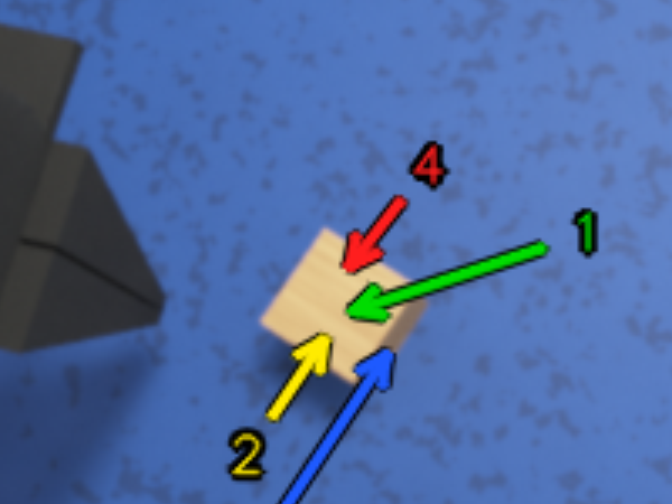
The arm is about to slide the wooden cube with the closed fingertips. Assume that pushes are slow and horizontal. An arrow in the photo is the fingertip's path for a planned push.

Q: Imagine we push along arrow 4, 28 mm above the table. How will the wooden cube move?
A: It slides, and turns counterclockwise by about 15° (seen from above).
